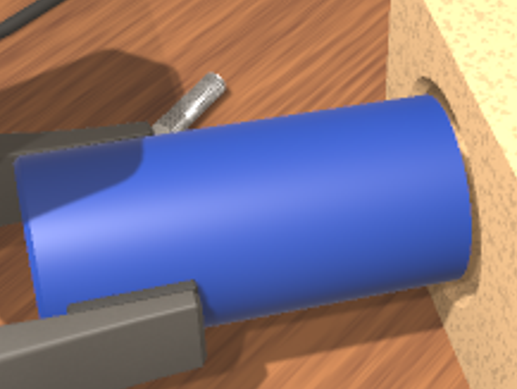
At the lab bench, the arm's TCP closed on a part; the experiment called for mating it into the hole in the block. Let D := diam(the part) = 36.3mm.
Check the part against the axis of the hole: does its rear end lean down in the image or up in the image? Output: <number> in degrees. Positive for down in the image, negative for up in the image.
-1
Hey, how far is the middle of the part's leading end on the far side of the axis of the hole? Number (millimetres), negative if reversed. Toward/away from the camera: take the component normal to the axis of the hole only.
-1.2
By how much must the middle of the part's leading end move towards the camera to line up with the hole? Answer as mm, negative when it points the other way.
-1.2
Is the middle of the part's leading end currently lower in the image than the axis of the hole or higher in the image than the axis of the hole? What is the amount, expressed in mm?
1.1 mm higher
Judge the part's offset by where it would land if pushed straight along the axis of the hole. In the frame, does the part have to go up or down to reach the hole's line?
It has to go down in the frame.
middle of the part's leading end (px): [439, 187]
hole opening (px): [441, 192]
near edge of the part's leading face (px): [467, 182]
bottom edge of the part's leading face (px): [455, 279]
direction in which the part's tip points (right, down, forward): [0.95, -0.17, 0.26]
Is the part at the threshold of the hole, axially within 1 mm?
yes
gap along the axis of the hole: 0.4 mm
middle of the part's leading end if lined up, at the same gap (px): [438, 193]
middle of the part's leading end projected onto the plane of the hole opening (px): [441, 187]
